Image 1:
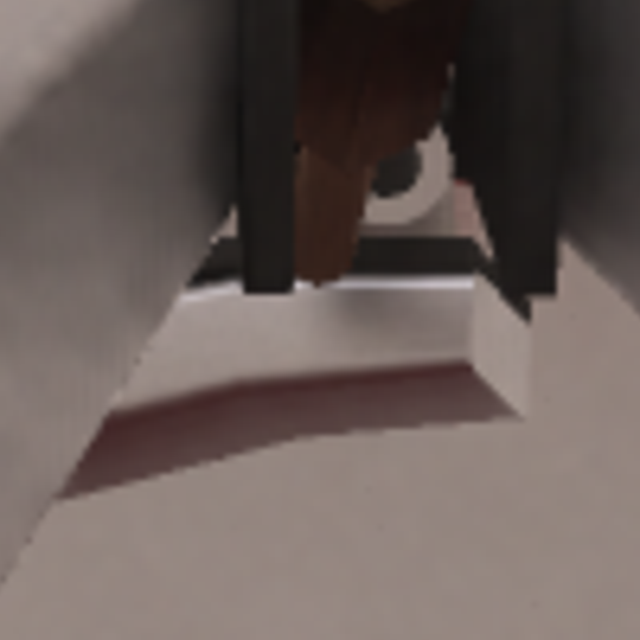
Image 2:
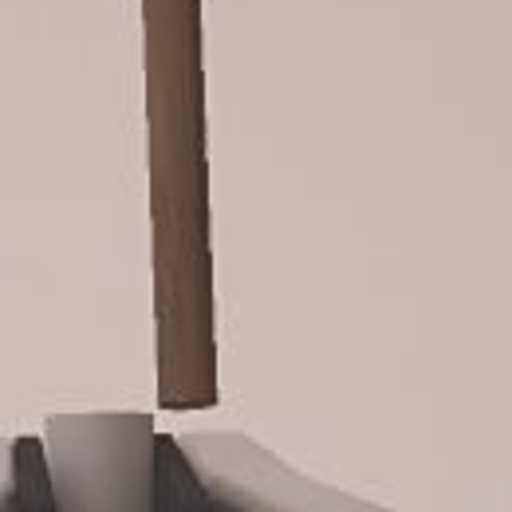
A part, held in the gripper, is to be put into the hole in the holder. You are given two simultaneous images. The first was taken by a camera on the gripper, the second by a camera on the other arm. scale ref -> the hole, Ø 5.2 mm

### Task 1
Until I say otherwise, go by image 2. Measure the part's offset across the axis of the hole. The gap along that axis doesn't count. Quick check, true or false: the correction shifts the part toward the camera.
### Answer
False
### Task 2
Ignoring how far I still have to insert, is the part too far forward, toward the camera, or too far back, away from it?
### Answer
It's too far forward.
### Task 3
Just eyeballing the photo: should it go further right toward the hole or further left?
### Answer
It should go further left.
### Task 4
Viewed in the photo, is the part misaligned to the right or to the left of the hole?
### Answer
Right
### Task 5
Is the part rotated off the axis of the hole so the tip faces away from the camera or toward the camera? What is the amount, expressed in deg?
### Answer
Toward, 6.7°
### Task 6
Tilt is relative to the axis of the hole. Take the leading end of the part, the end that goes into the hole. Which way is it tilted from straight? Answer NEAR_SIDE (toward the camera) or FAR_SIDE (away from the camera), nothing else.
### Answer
NEAR_SIDE
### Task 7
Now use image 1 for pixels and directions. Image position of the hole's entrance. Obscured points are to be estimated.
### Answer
(385, 162)
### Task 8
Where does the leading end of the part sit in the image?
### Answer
(318, 253)
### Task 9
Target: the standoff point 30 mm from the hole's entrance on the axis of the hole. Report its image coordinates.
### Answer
(362, 22)
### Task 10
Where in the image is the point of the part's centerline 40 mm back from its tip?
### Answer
(355, 70)
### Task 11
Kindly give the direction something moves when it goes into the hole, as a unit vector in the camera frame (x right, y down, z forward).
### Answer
[0.16, 0.38, 0.91]
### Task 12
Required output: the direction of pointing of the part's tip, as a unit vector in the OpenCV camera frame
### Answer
[0.04, 0.38, 0.92]
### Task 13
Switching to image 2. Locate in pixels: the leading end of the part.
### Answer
(188, 405)
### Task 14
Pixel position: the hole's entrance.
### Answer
(98, 415)
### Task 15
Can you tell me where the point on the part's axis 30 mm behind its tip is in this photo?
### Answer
(173, 47)
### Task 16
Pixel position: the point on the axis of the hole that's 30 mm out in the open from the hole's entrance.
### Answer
(92, 54)
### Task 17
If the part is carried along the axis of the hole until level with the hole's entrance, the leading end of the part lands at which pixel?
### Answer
(188, 411)
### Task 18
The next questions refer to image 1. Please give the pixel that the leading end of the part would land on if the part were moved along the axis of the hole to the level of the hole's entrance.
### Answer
(319, 254)
